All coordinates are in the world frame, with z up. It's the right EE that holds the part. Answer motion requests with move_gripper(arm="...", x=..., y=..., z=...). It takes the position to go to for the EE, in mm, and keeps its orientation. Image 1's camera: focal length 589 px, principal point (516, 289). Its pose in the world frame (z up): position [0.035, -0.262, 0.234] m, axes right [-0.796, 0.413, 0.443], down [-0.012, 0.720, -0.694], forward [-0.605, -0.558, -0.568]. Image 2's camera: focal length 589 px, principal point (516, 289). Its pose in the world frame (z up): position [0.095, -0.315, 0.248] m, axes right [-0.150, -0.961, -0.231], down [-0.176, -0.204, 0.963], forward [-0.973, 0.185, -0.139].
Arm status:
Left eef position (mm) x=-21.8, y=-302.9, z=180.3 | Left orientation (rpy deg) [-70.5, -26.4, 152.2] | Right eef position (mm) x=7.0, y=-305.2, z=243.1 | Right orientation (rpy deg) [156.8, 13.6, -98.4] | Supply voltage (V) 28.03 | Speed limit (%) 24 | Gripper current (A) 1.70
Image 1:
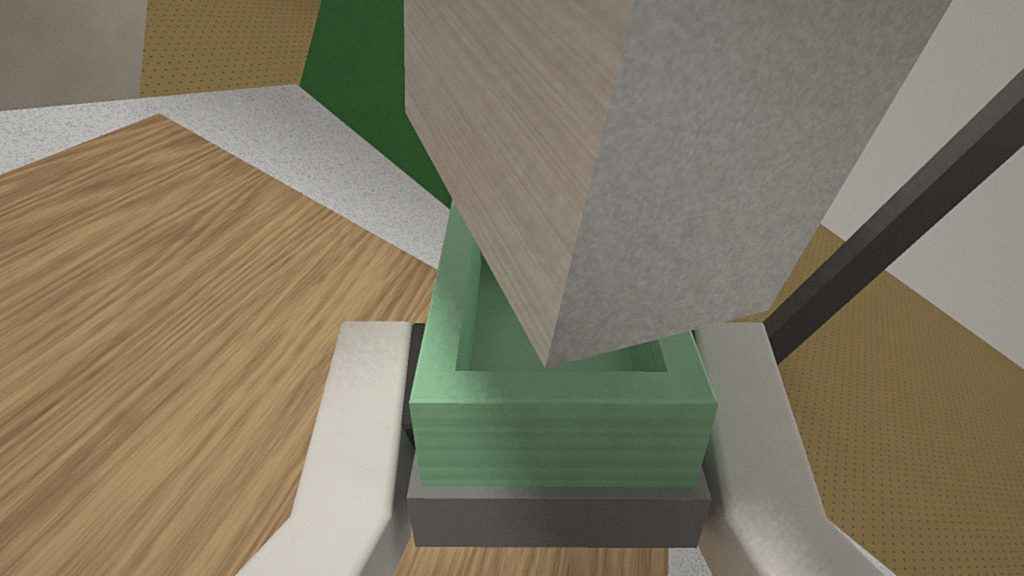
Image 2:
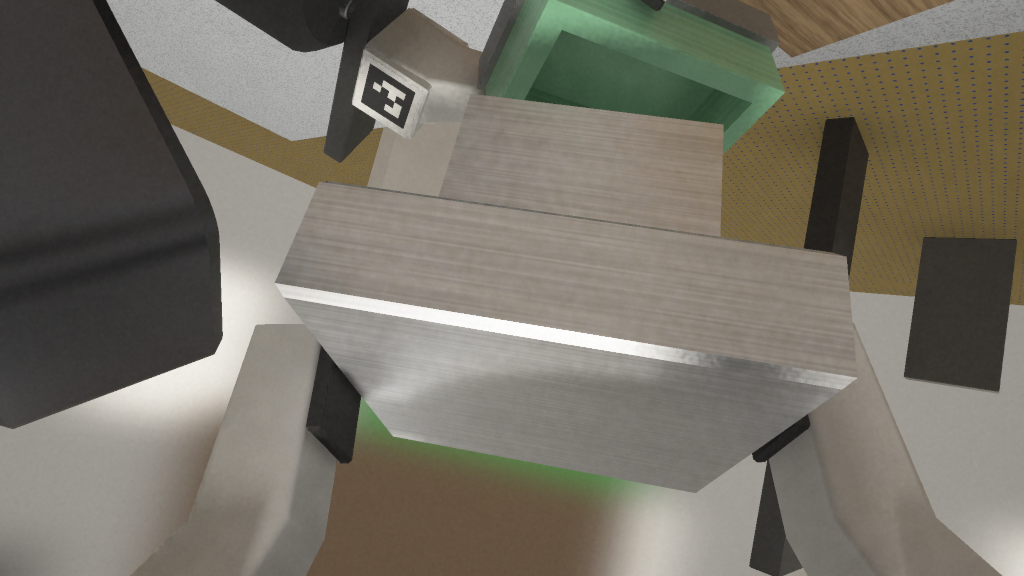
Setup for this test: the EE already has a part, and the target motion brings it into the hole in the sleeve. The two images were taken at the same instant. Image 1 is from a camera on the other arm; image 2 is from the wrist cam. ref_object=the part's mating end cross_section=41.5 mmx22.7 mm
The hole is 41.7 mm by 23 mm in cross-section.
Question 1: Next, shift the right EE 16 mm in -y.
move_gripper(arm="right", x=7.0, y=-321.2, z=243.1)
